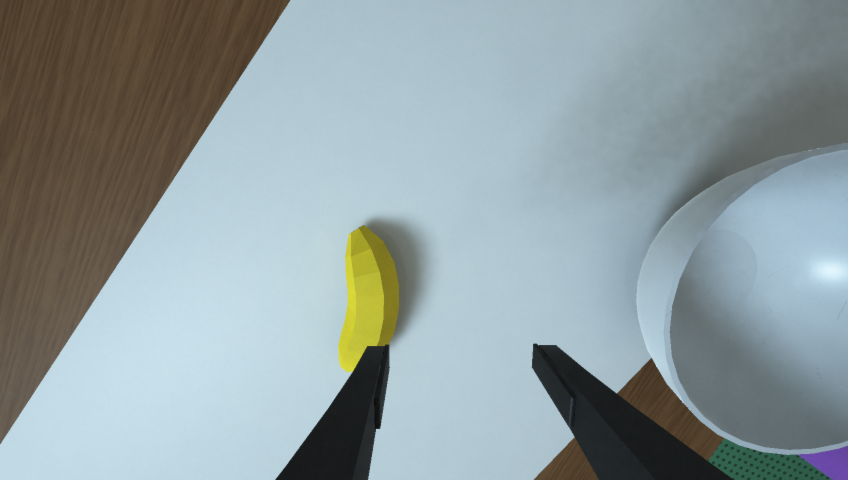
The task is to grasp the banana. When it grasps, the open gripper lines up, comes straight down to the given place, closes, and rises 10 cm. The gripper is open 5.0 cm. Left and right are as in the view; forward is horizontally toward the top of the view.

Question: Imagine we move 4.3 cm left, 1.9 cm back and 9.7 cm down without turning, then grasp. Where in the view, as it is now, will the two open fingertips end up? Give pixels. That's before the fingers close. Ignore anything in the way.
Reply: (337, 305) and (414, 304)

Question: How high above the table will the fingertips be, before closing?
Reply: 1.1 cm

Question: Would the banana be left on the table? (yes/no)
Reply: no

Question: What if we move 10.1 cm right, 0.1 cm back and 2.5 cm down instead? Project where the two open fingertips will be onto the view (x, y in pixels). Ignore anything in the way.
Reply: (628, 326) and (742, 325)

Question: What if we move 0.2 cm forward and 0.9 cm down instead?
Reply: (391, 337) and (524, 337)
